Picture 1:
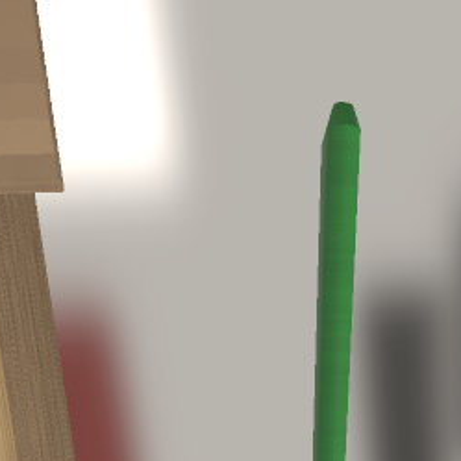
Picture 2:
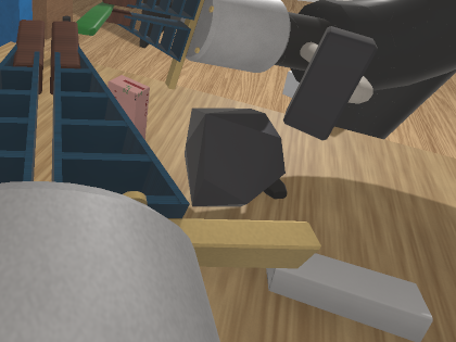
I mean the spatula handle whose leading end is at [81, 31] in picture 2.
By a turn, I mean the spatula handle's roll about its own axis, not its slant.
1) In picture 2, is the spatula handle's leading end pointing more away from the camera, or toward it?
toward
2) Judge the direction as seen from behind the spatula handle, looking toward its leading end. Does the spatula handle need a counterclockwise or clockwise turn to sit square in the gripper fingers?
counterclockwise
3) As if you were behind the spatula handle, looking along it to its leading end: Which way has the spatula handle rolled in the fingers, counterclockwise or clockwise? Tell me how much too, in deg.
clockwise, 7°
